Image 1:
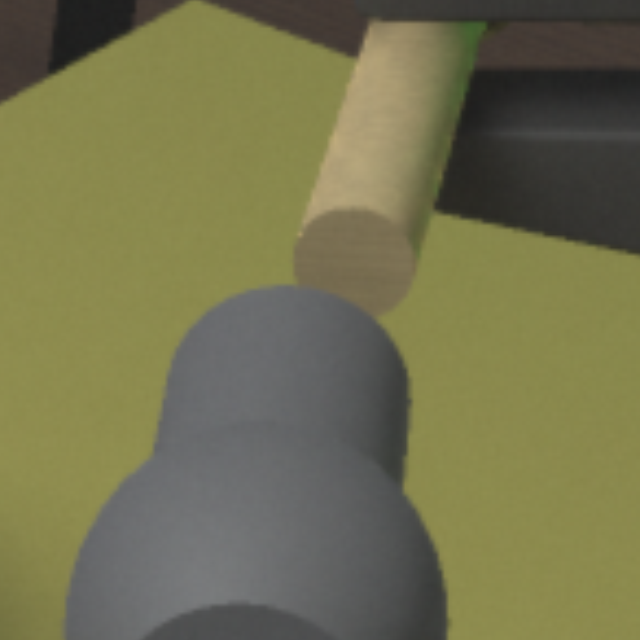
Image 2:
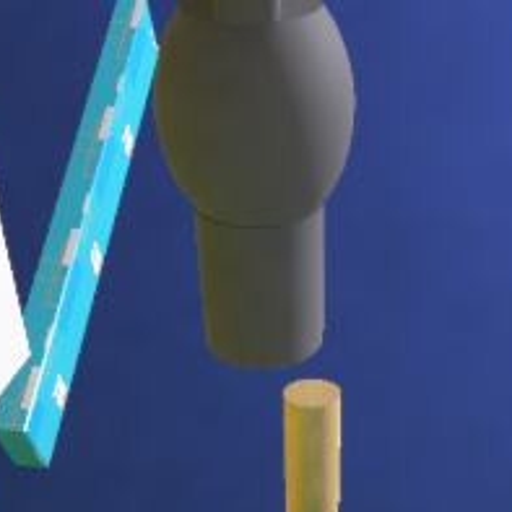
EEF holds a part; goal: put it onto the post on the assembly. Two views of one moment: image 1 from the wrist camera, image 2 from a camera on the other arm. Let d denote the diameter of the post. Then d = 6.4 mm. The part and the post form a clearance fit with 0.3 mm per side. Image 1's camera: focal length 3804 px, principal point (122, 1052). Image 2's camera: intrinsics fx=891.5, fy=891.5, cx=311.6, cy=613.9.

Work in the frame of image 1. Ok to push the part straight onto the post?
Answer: Not yet. Tilt the part's tail end 5° left, pivoting on its leading end. Move the part 1.2 mm right and 5.6 mm toward the camera. Then guide it straight on.
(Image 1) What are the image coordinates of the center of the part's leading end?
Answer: (288, 394)
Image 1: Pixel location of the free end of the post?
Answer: (353, 264)
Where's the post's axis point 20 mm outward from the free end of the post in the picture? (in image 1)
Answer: (296, 450)
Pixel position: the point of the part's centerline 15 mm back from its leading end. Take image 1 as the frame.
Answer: (267, 542)
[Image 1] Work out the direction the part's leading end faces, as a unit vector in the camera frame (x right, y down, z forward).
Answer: [0.10, -0.61, 0.79]
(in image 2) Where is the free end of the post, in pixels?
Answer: (312, 392)
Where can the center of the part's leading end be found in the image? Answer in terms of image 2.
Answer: (264, 340)
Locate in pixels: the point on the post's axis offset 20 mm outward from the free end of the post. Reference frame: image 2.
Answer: (312, 200)
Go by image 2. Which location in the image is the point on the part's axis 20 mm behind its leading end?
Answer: (256, 141)
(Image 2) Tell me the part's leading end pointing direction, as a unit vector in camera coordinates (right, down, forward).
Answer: [0.00, 0.69, 0.72]
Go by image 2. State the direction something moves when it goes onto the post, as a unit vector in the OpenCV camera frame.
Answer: [0.00, 0.75, 0.66]
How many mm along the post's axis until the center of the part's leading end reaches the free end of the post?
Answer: 4.9 mm
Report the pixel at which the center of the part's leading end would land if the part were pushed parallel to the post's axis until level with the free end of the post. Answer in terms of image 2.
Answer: (266, 382)
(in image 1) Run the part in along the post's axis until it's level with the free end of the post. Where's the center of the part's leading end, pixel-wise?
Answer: (302, 350)
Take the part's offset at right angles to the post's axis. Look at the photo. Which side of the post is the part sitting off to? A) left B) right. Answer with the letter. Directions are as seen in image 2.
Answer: A
